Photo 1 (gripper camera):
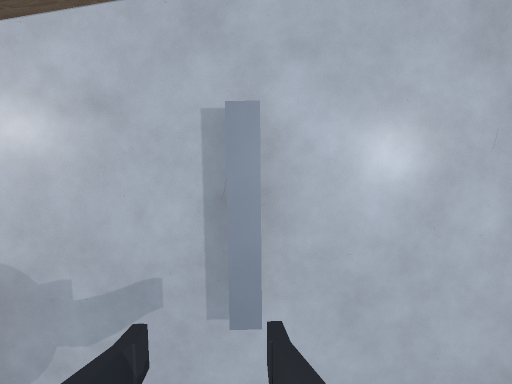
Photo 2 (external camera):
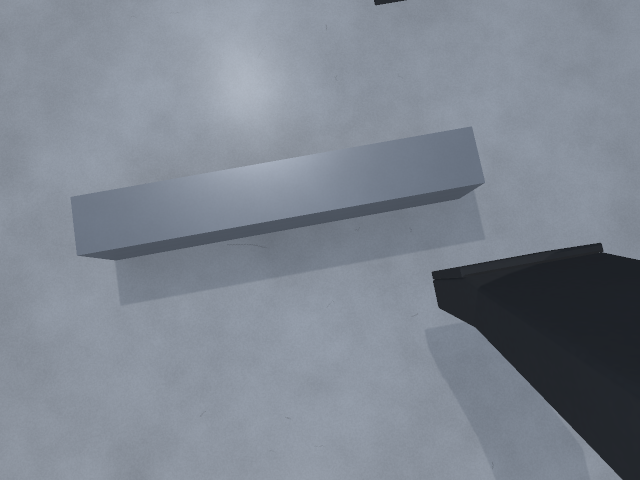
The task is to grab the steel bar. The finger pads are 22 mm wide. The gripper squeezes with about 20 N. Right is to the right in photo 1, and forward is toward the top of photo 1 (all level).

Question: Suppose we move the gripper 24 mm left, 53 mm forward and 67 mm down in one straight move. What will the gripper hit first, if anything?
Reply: Nothing

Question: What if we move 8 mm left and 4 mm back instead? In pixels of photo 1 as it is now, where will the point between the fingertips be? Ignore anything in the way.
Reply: [191, 353]

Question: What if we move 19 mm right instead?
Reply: [248, 344]

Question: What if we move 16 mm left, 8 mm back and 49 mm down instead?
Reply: [193, 310]

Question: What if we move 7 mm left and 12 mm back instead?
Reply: [193, 369]

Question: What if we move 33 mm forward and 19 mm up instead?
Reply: [200, 293]
